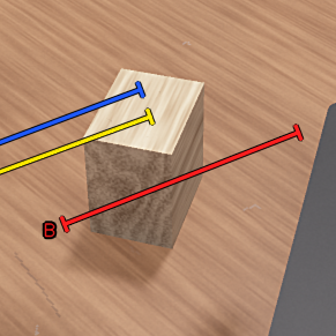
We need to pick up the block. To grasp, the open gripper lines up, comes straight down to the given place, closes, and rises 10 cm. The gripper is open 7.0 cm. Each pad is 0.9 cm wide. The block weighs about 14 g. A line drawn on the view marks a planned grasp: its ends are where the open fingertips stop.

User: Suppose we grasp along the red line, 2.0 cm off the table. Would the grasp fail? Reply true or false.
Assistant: true
